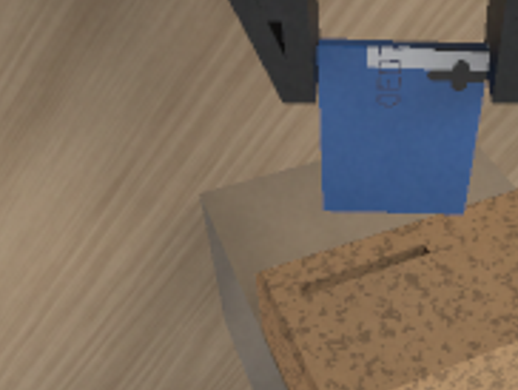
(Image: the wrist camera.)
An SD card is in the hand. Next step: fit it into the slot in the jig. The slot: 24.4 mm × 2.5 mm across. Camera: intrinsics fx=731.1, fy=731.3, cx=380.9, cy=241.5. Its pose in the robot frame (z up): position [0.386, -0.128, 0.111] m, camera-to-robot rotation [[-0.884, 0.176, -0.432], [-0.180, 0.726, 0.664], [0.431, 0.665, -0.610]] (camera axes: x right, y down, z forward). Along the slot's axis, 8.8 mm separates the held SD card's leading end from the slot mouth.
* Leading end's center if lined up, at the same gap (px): (366, 233)
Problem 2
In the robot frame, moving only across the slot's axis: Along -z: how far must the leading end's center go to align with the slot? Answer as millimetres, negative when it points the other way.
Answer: -3.4
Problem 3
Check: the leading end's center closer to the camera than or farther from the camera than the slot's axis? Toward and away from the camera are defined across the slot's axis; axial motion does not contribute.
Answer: Farther
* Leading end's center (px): (393, 209)
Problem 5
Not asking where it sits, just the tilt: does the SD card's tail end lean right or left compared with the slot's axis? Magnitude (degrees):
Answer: 0°
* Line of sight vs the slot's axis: 41°
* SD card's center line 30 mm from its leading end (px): (403, 56)
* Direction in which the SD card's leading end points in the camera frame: [-0.03, 0.69, 0.73]
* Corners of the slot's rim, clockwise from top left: (297, 286), (424, 243), (430, 253), (302, 296)
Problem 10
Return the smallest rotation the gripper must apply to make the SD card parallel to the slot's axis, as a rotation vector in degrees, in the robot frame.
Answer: [0, 0, 0]
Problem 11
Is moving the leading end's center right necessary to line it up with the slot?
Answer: No
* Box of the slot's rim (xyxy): [297, 243, 430, 296]
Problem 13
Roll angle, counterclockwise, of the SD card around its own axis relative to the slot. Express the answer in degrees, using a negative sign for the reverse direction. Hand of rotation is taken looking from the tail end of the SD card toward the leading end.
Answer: -26
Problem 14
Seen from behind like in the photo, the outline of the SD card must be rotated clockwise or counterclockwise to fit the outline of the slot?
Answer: counterclockwise
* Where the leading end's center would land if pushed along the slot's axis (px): (391, 244)
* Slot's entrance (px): (365, 269)
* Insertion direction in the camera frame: [-0.03, 0.69, 0.73]
